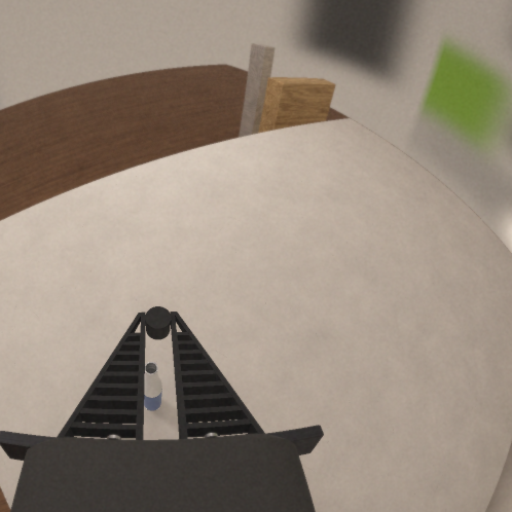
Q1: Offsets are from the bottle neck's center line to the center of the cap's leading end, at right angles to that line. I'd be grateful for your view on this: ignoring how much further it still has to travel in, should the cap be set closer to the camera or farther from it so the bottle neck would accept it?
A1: closer
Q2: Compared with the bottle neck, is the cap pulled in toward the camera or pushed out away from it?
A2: Pushed out
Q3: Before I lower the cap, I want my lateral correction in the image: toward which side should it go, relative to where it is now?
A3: The left.
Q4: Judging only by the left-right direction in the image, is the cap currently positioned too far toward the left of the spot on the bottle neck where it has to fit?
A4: No
